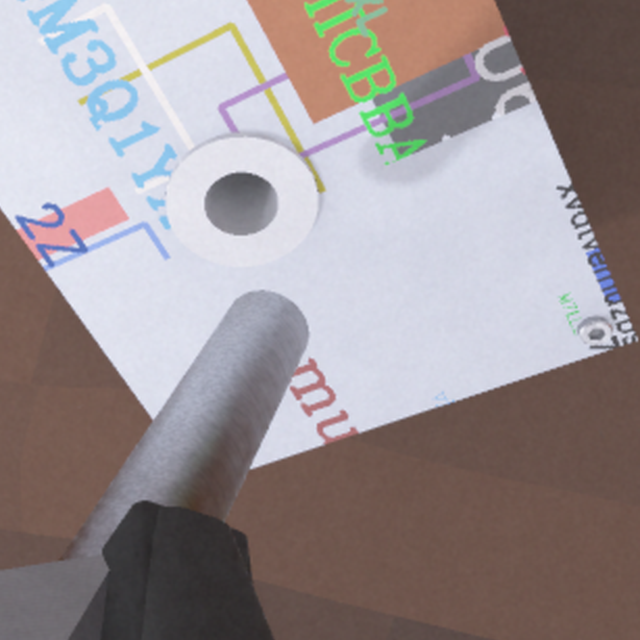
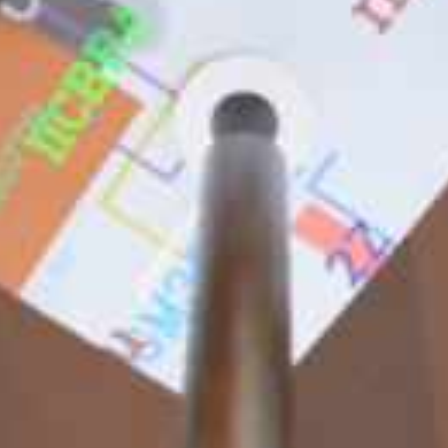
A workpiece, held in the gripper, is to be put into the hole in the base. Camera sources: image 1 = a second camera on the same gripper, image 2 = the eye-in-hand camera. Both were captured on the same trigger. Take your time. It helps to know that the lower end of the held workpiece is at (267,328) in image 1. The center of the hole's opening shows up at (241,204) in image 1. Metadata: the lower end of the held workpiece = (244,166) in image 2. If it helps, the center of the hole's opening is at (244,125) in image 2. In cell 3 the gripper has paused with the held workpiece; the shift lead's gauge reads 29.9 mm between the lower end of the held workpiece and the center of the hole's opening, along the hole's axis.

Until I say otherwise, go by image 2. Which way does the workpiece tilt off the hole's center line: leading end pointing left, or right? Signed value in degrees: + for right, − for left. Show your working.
Leading end at (244,166)
30 mm back along its center line: (239,350)
If it were straight, that would be at (244,269)
The difference has a component of 5.2 px left
At about 10.01 px/mm, that's 5.2 / 10.01 = 0.5 mm
Its rear end leans asin(0.5 / 30) = 1° that way, so its leading end points right
=> 1
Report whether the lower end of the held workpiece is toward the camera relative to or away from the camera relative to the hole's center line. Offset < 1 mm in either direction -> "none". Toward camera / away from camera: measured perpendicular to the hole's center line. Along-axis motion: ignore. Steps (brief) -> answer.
Image 2: leading end at (244,166), hole at (244,125)
Image 1: leading end at (267,328), hole at (241,204)
Let g be the gap along the axis, d the offset away from image 2's camera, and s the offset to the right in image 2
s ≈ 0.1 mm
In image 2 it looks 5.5 mm out along the axis: 0.28 g + 0.96 d = 5.5
In image 1 it looks 16.7 mm out along the axis: 0.51 g - 0.44 d + 0.74 s = 16.7
Solving: g = 30.0 mm, d = -3.0 mm
=> Toward
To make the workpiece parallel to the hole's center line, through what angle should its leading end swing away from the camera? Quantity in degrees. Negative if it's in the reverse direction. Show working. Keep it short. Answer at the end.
If it were straight, the workpiece would be seen about 19° from end-on
It's seen about 40° from end-on
Its rear end leans 40 - 19 = 21° away from the camera, so its leading end points toward the camera
=> 21
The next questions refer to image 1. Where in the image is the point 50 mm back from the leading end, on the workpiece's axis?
(121,584)
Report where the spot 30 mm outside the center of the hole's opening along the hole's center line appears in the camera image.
(247,320)
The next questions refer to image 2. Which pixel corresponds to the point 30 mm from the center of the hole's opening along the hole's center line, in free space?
(244,187)
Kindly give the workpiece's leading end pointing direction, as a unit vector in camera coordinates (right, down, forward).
[0.02, -0.64, 0.77]
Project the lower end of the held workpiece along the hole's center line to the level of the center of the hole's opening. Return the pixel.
(244,108)
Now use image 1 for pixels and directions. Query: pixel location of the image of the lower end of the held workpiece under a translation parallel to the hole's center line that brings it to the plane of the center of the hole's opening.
(257,212)
